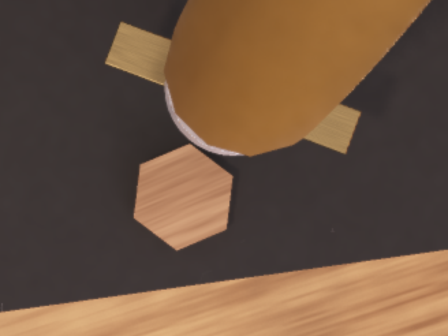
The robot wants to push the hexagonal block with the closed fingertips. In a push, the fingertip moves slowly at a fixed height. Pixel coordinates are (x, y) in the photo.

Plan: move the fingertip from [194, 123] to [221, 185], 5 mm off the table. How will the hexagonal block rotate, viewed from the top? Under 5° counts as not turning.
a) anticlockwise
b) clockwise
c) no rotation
b
